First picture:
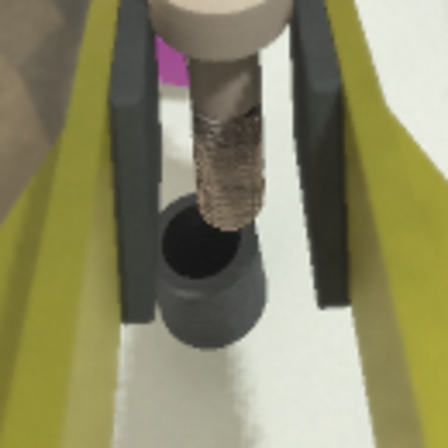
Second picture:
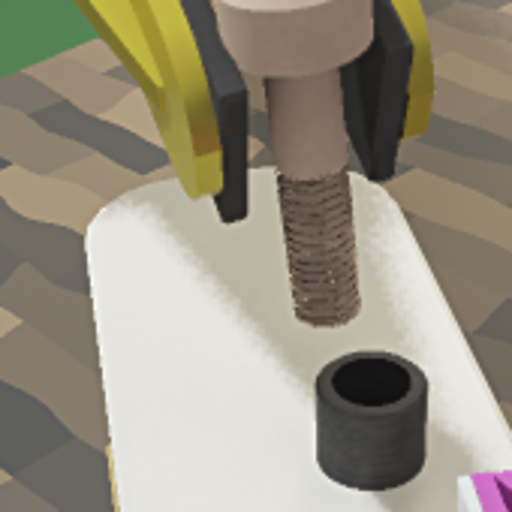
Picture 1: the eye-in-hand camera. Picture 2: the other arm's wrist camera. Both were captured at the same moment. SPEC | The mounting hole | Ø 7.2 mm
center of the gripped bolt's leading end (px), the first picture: [230, 199]
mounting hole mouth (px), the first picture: [200, 240]
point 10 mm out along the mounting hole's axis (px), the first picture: [185, 173]
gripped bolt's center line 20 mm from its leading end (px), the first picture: [223, 44]
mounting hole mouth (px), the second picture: [371, 381]
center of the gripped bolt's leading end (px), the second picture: [327, 309]
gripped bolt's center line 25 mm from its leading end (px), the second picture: [297, 42]
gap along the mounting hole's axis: 7.8 mm
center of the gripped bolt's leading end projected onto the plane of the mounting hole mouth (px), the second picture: [328, 380]
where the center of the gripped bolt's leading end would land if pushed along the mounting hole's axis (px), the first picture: [241, 250]

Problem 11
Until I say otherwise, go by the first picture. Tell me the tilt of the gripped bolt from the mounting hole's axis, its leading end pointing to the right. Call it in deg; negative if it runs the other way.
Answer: -5

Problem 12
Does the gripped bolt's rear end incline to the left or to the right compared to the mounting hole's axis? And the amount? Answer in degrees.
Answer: right, 5 degrees

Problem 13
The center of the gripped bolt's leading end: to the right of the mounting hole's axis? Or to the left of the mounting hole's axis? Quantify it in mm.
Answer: right, 3.3 mm

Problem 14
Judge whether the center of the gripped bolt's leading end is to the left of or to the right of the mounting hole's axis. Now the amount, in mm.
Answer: right, 3.3 mm

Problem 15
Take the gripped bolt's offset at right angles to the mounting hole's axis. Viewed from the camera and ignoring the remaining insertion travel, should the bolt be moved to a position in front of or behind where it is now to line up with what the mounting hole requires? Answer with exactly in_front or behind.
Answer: behind
